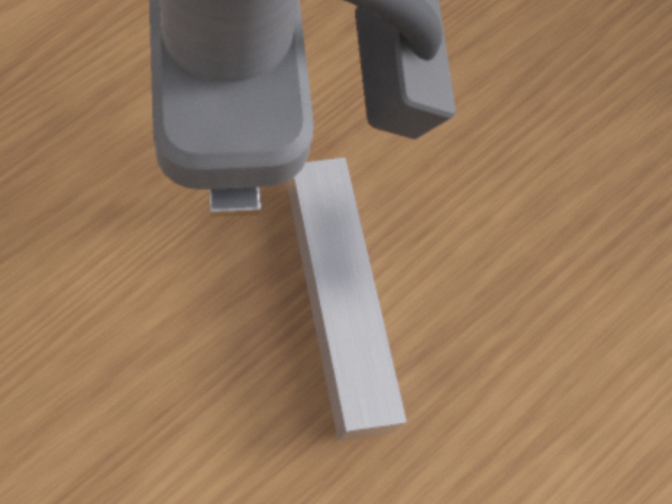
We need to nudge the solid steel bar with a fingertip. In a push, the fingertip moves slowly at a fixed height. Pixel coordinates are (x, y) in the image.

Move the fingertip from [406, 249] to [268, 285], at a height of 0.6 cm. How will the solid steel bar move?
It slides, and turns counterclockwise by about 40° (seen from above).
